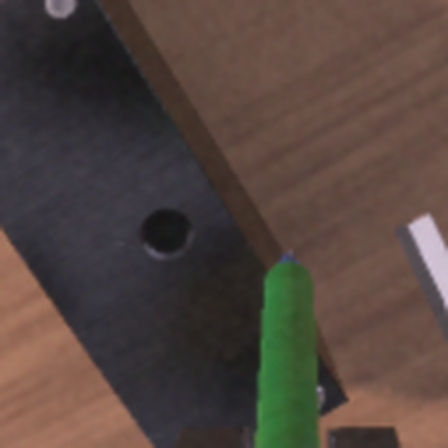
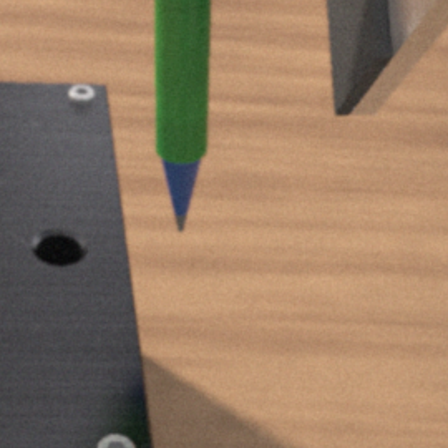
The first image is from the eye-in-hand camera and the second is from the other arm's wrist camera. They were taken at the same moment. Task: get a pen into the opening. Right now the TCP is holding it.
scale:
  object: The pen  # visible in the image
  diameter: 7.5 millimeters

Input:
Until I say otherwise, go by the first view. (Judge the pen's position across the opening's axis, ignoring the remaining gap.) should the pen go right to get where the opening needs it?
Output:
no

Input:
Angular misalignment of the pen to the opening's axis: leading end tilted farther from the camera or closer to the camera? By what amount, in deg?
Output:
2.3° farther

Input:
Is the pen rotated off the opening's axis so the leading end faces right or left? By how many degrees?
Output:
7.7° right

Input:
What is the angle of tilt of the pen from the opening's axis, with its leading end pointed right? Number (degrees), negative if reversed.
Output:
+7.7

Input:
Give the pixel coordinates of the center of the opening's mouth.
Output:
(166, 233)

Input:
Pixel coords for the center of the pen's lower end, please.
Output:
(289, 252)

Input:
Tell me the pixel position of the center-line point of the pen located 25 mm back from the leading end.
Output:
(289, 308)

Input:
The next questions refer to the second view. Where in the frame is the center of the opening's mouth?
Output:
(59, 247)

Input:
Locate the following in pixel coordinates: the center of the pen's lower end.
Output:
(180, 231)

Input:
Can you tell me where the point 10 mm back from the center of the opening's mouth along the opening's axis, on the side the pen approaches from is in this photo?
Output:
(63, 201)

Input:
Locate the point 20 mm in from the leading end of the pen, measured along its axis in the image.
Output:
(181, 119)

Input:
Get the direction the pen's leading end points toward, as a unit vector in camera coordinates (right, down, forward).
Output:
[0.05, 0.82, 0.58]

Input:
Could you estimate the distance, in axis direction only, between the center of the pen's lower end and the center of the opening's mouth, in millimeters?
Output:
13

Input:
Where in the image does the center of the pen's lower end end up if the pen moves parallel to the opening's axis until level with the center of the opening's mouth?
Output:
(169, 290)

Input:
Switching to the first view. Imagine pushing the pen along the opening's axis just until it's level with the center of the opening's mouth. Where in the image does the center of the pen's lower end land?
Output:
(279, 227)
